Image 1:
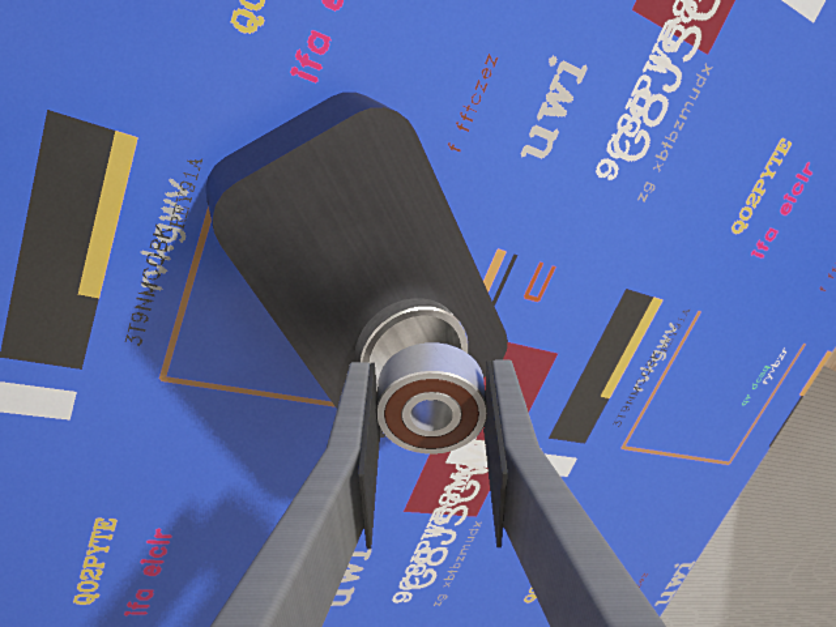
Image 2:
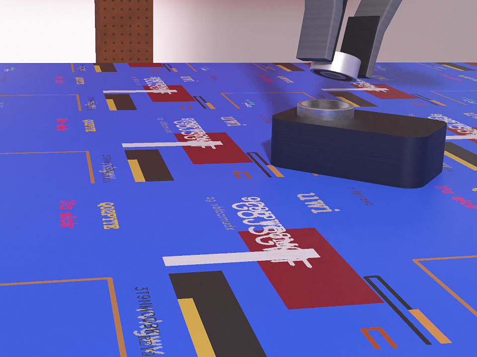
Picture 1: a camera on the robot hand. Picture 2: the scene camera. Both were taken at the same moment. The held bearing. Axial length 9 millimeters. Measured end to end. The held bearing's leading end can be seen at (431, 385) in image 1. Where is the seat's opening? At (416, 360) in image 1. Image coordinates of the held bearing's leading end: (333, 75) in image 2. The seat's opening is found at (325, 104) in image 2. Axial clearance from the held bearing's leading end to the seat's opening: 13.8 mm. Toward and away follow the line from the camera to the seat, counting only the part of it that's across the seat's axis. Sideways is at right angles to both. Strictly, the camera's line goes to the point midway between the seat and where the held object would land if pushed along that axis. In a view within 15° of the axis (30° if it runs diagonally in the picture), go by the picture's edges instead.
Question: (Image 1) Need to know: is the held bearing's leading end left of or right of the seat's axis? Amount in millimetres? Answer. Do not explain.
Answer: left, 0.4 mm
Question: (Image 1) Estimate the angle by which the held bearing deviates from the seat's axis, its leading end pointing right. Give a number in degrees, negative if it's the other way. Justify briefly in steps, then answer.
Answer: Leading end at (431, 385)
10 mm back along its center line: (431, 418)
If it were straight, that would be at (449, 411)
The difference has a component of 18.2 px left
At about 5.08 px/mm, that's 18.2 / 5.08 = 3.6 mm
Its tail end leans asin(3.6 / 10) = 21° that way, so its leading end points right
=> 21
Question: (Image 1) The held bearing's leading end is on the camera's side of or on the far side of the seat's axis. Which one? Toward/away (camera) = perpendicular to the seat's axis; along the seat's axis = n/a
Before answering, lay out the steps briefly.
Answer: Image 1: leading end at (431, 385), seat at (416, 360)
Image 2: leading end at (333, 75), seat at (325, 104)
Let g be the gap along the axis, d the offset away from image 1's camera, and s the offset to the right in image 1
s ≈ -0.4 mm
In image 1 it looks 6.1 mm out along the axis: 0.59 g + 0.81 d = 6.1
In image 2 it looks 13.5 mm out along the axis: 0.98 g + 0.06 d - 0.17 s = 13.5
Solving: g = 13.9 mm, d = -2.6 mm
=> camera's side
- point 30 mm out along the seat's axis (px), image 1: (469, 436)
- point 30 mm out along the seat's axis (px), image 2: (329, 40)
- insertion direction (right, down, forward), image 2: [-0.03, 0.96, 0.27]
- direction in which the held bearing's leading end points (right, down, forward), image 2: [-0.24, 0.97, -0.03]
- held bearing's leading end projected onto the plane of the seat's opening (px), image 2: (331, 104)
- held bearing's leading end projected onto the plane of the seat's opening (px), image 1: (409, 353)
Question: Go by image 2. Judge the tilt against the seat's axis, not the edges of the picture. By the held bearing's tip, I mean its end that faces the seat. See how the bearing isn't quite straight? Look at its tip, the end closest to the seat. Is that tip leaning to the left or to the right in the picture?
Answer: Left
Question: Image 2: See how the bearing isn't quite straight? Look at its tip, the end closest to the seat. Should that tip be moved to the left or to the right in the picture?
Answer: Right
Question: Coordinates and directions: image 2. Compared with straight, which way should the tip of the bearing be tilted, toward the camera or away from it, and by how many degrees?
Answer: Away from the camera, 19°
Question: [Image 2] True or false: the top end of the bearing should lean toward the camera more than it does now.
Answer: True
